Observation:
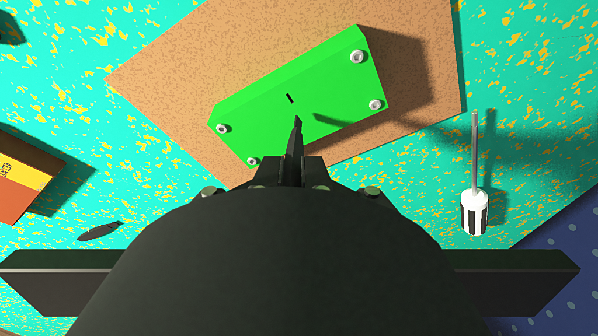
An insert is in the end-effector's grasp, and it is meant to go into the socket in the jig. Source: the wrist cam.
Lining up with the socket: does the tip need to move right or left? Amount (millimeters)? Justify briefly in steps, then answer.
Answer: Tip at (298, 118), socket at (289, 98)
Gap along the axis ≈ 5.0 mm
Pushed straight in, it lands at (298, 112)
Its miss has a component of 7.9 px right
Scale that way ≈ 2.04 px/mm
Offset = 7.9 / 2.04 = 3.9 mm
Final answer: Left, 3.9 mm

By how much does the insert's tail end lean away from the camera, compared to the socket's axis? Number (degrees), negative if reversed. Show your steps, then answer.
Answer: If it were straight, the insert would be seen about 32° from end-on
It's seen about 40° from end-on
Its tail end leans 40 - 32 = 8° away from the camera, so its tip points towards the camera
Final answer: +8

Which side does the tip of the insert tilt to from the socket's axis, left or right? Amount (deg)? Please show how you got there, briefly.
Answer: Tip at (298, 118)
30 mm back along its center line: (294, 165)
If it were straight, that would be at (300, 159)
The difference has a component of 7.0 px left
At about 2.46 px/mm, that's 7.0 / 2.46 = 2.8 mm
Its tail end leans asin(2.8 / 30) = 5° that way, so its tip points right
Final answer: Right, 5 degrees

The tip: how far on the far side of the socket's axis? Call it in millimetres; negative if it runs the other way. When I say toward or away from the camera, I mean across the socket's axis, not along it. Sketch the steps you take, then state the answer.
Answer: Tip at (298, 118), socket at (289, 98)
Gap along the axis ≈ 5.0 mm
Pushed straight in, it lands at (298, 112)
Its miss has a component of 14.8 px away from the camera
Scale that way ≈ 1.83 px/mm
Offset = 14.8 / 1.83 = 8.1 mm
Final answer: +8.1

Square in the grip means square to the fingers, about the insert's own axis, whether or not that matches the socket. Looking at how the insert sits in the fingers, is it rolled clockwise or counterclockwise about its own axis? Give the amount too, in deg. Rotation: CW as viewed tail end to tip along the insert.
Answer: Counterclockwise, 31 degrees

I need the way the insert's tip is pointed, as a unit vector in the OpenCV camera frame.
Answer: [0.06, -0.78, 0.63]

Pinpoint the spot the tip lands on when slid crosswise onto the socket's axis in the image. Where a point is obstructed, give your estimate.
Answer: (290, 103)
